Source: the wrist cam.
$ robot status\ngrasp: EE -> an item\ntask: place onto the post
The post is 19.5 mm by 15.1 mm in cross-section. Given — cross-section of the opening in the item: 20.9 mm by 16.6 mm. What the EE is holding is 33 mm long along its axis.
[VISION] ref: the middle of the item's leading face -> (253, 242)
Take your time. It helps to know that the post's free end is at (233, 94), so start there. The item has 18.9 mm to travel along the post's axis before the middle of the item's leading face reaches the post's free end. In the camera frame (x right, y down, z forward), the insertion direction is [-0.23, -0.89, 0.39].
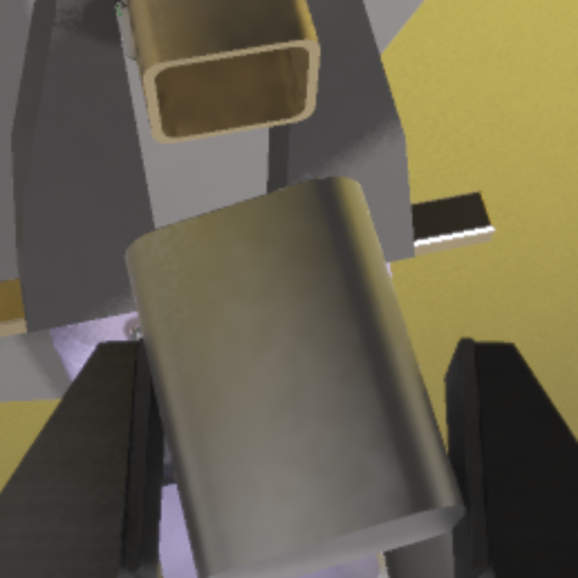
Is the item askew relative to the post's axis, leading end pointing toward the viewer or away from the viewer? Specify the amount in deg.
3° toward

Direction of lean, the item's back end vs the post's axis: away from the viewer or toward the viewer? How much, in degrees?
3° away

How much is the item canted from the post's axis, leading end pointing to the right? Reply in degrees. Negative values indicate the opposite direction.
-1

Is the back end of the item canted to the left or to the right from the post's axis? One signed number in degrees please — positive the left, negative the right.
-1

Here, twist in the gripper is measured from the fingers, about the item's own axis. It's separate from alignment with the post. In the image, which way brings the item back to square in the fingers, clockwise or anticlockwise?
clockwise

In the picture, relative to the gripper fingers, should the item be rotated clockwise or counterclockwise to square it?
It should be rotated clockwise.

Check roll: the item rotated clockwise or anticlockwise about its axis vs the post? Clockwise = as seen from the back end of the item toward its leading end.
anticlockwise

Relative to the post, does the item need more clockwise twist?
Yes.

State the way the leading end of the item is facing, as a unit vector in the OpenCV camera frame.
[-0.26, -0.90, 0.34]

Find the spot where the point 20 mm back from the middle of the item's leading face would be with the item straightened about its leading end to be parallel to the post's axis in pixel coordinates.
(297, 419)

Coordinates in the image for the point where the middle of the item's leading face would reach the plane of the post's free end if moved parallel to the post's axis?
(217, 96)

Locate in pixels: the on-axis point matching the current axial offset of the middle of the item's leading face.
(270, 239)
